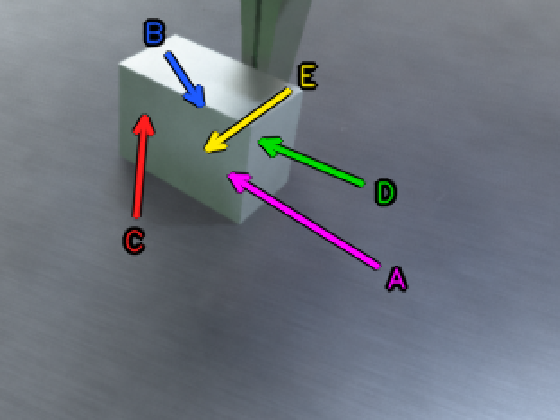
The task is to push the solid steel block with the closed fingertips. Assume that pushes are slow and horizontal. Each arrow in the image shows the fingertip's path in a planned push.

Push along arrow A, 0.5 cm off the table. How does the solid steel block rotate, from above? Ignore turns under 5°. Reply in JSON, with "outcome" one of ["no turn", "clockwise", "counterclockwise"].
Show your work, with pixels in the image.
The push goes from (377, 266) to (232, 176).
In the image, it goes mostly left.
The center of mass is at (205, 124). Projected to the push's height, it's at (202, 158).
The push's line passes through the center of mass.
Pushing left, through the center of mass, slides it with almost no turn.
Answer: {"outcome": "no turn"}
